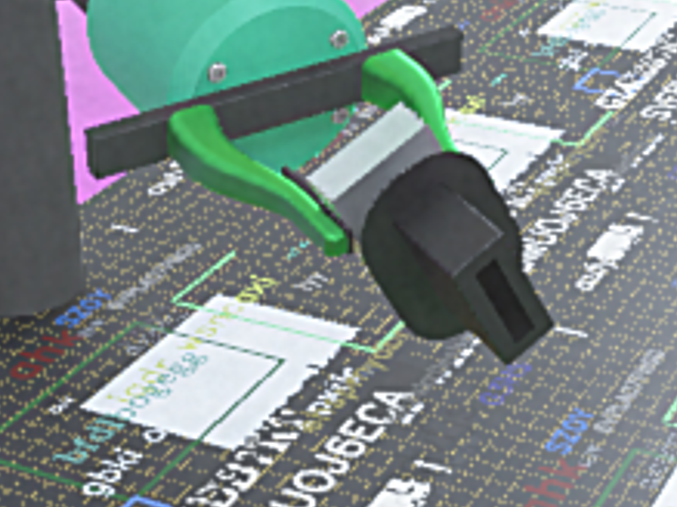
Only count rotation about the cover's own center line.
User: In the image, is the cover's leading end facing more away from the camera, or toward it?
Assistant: toward
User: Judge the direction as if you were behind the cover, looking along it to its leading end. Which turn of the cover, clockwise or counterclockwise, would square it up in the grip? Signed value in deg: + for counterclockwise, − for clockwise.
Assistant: +27
